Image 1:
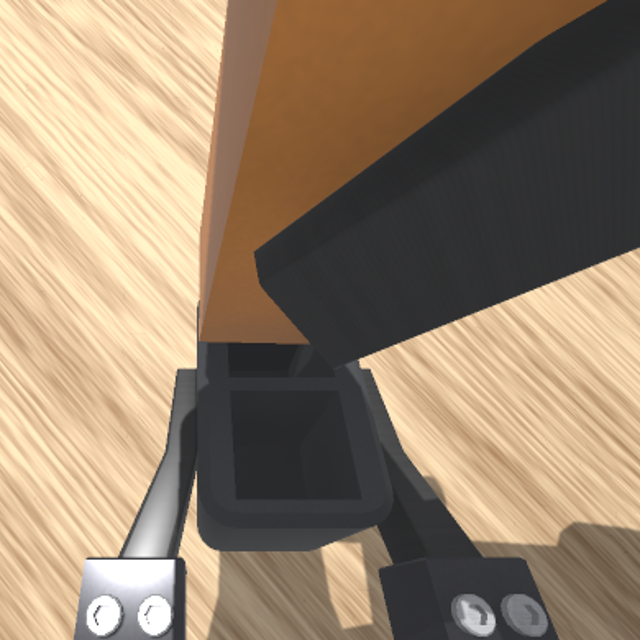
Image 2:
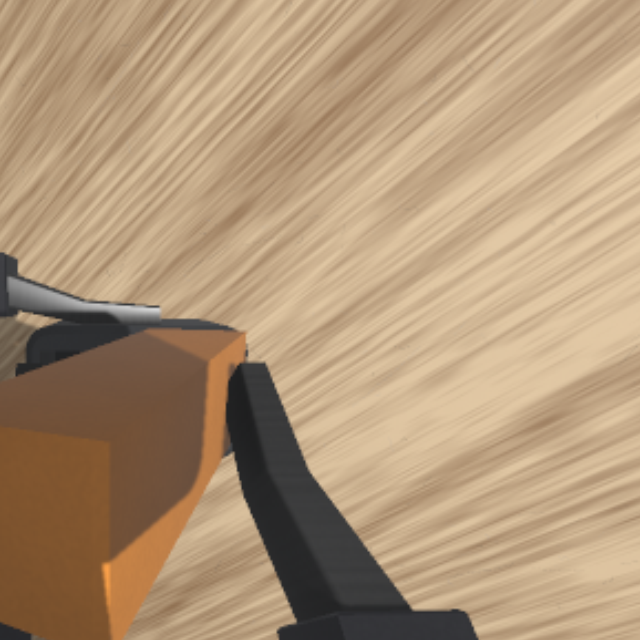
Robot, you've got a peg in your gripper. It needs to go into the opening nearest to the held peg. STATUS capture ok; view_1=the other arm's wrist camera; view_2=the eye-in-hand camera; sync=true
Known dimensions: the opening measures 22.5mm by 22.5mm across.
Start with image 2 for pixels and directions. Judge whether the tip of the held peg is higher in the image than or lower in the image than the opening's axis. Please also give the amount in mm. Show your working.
Tip at (194,375), opening at (178,394)
Gap along the axis ≈ 10.8 mm
Pushed straight in, it lands at (188,369)
Its miss has a component of 25.3 px up in the image
Scale that way ≈ 3.77 px/mm
Offset = 25.3 / 3.77 = 6.7 mm
=> higher, 6.7 mm

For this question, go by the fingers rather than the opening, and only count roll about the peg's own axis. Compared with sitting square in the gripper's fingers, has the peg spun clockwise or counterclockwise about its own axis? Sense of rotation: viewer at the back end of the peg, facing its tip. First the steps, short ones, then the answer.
Across its tip, its midline runs from (193,415) to (196,334)
Square in the fingers, that would run from (191,415) to (198,334)
So it's rolled about 2° counterclockwise
=> counterclockwise

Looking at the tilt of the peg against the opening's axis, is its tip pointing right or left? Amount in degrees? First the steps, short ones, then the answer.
Tip at (194,375)
50 mm back along its center line: (119,437)
If it were straight, that would be at (245,429)
The difference has a component of 122.2 px left
At about 6.96 px/mm, that's 122.2 / 6.96 = 17.6 mm
Its back end leans asin(17.6 / 50) = 21° that way, so its tip points right
=> right, 21 degrees
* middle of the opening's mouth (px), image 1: (276,334)
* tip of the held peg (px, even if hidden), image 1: (252,291)
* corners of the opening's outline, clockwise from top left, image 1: (225,297), (318,297), (335,377), (229,377)
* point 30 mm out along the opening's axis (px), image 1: (314,212)
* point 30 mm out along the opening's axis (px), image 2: (194,421)
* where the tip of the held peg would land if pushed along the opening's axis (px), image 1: (246,326)
